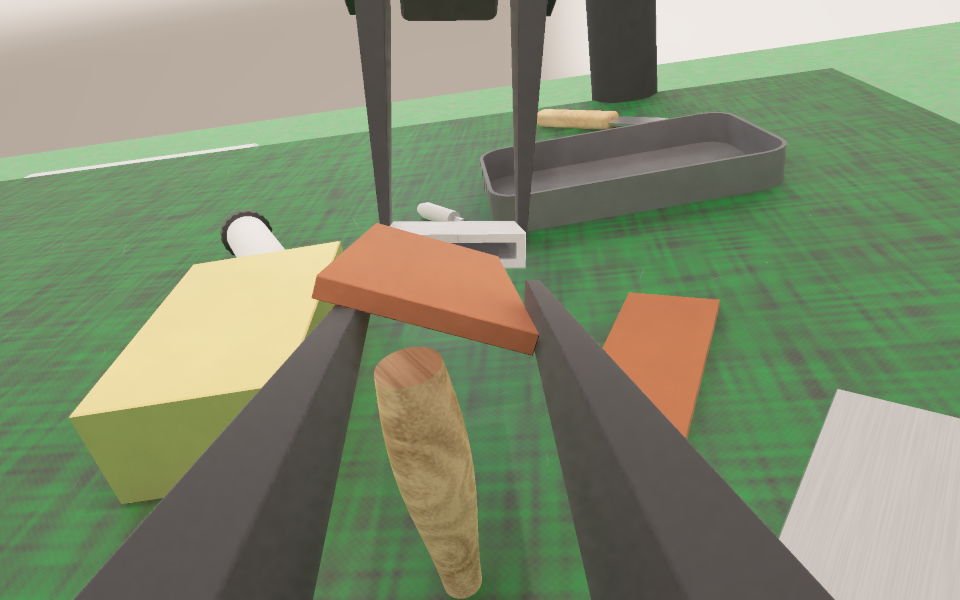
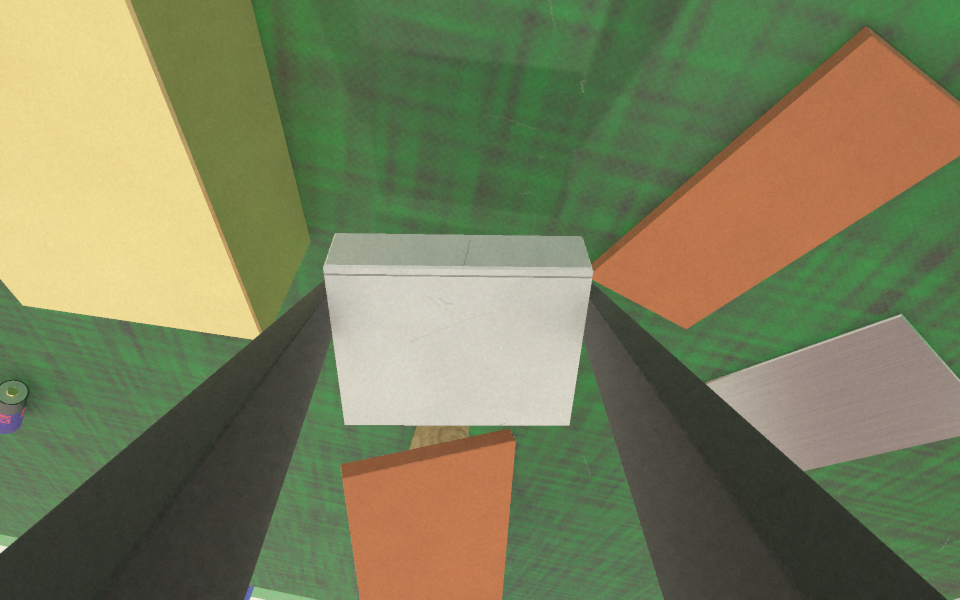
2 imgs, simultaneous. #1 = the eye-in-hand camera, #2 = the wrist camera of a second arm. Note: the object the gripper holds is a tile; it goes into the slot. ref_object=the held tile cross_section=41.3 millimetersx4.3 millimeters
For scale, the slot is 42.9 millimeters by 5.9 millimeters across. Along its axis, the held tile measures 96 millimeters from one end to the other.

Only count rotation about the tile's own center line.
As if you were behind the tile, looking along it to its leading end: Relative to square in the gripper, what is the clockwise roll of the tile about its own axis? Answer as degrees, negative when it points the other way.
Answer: 16
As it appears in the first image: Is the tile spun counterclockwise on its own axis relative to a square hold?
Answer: No
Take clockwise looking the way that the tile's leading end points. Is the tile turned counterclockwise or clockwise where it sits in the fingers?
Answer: Clockwise
